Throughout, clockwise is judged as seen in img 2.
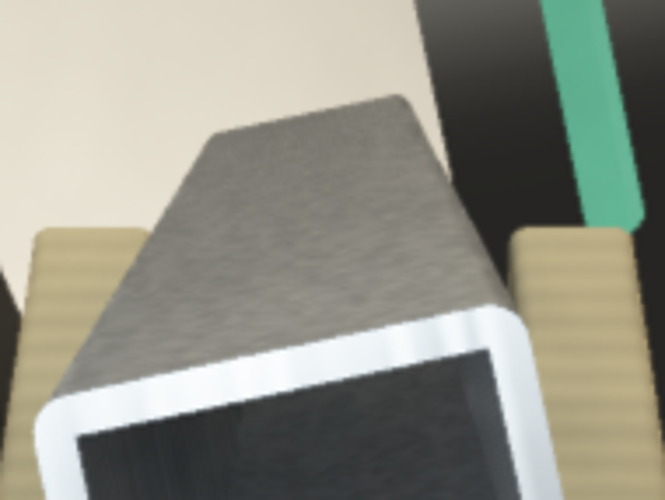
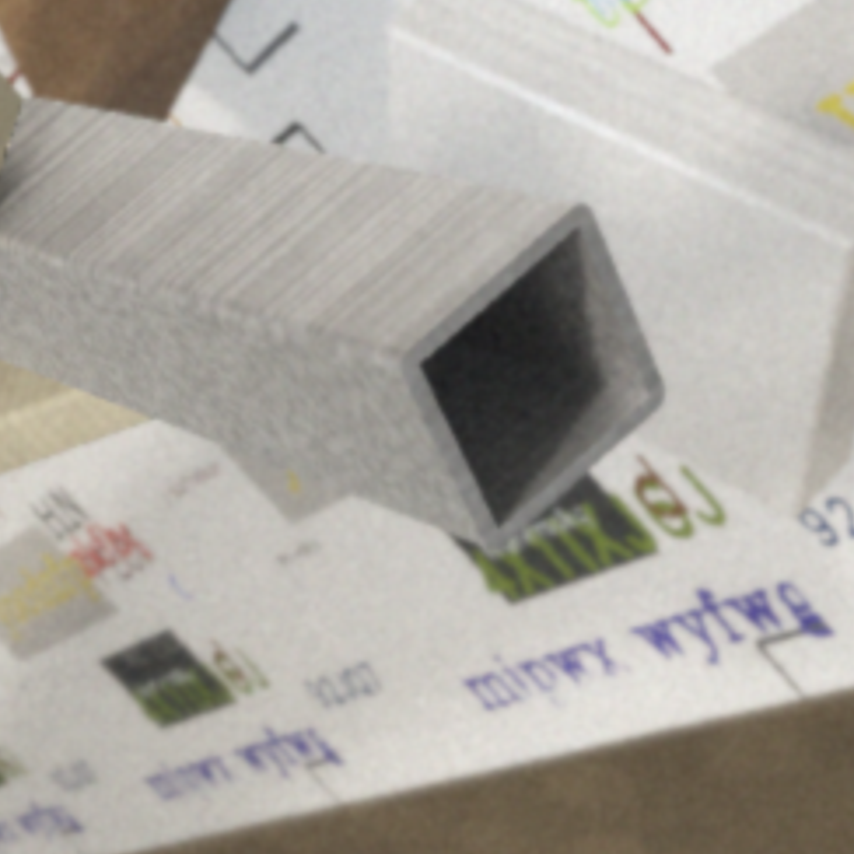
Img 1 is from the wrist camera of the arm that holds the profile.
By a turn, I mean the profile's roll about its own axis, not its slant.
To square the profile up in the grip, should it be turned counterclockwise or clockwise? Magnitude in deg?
12° counterclockwise

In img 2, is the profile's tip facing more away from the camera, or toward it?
toward
